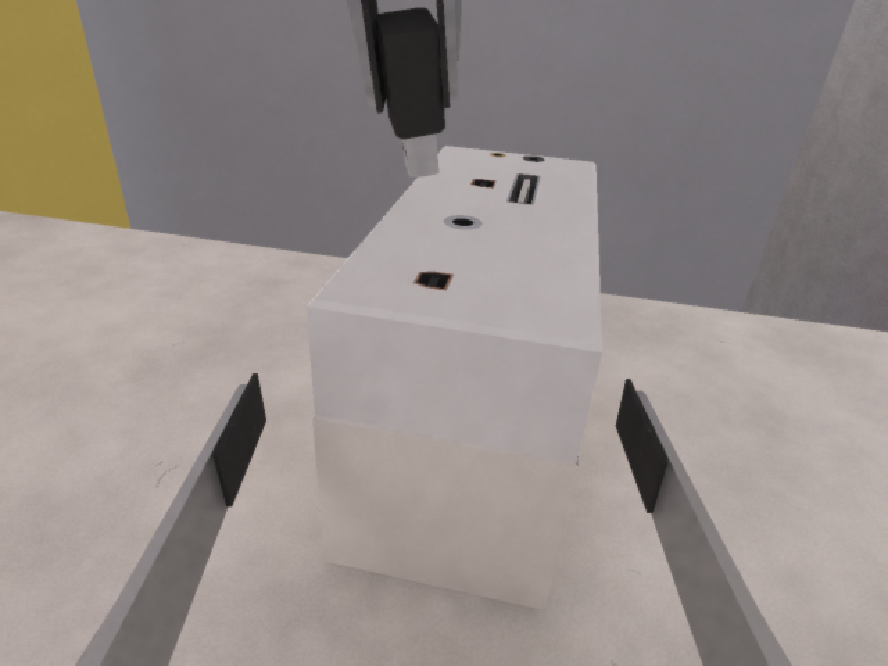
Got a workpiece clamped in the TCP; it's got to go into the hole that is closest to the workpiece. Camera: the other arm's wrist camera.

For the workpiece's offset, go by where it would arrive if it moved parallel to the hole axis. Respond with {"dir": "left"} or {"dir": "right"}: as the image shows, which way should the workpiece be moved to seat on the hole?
{"dir": "right"}
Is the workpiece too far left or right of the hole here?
left
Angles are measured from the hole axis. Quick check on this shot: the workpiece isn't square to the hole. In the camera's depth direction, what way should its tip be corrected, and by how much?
Toward the camera, 15°
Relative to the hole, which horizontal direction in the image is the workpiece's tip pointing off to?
Right
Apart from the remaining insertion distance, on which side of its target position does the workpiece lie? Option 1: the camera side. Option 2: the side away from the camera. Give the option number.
2
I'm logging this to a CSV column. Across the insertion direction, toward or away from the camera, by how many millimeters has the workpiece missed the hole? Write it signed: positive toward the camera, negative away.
-11.5
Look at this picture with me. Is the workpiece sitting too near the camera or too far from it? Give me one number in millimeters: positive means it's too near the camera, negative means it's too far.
-11.5 mm
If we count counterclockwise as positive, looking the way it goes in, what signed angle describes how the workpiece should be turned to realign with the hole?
-25°
